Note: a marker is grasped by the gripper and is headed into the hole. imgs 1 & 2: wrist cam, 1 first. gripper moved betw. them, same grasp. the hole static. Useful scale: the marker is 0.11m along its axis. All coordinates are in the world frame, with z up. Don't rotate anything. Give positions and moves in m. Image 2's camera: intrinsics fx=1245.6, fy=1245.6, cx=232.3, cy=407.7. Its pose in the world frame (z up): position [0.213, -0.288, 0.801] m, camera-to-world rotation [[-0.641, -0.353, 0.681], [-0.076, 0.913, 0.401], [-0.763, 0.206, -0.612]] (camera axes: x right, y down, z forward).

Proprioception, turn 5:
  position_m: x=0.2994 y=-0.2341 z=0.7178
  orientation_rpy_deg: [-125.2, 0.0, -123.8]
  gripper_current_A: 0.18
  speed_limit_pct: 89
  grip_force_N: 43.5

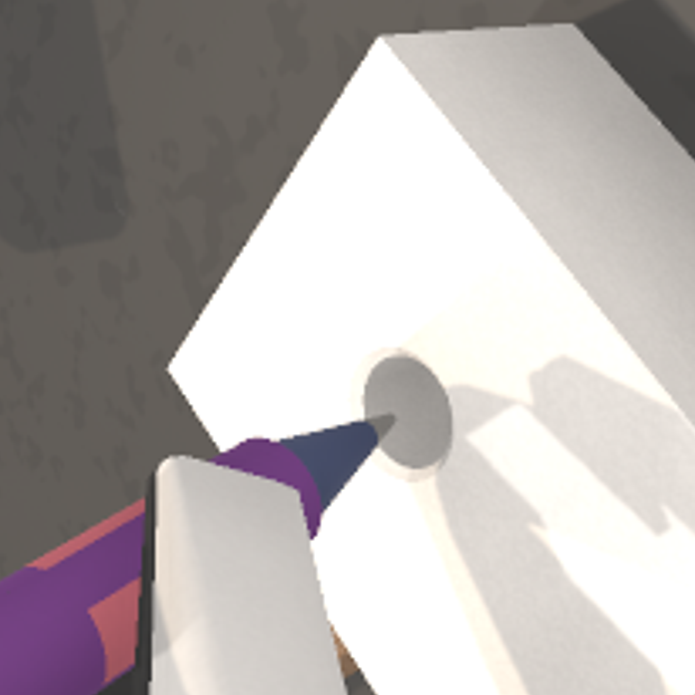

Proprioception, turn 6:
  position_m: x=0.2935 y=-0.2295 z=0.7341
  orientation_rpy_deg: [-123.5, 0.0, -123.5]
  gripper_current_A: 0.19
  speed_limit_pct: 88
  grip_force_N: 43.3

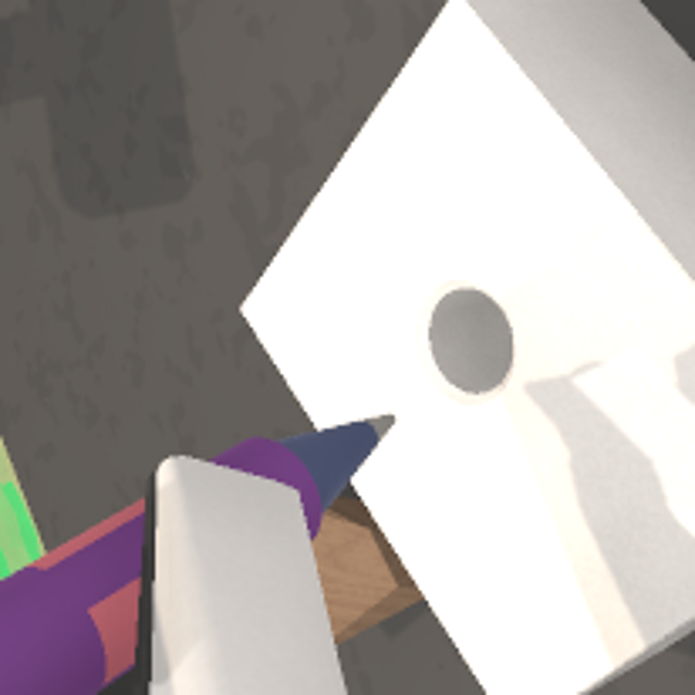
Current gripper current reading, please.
0.19 A

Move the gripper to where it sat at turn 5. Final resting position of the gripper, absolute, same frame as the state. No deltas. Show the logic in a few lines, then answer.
Now at x=0.2935 y=-0.2295 z=0.7341
Move by x=0.0059 y=-0.0046 z=-0.0163
x: 0.2935 + 0.0059 = 0.2994
y: -0.2295 - 0.0046 = -0.2341
z: 0.7341 - 0.0163 = 0.7178
Answer: x=0.2994 y=-0.2341 z=0.7178
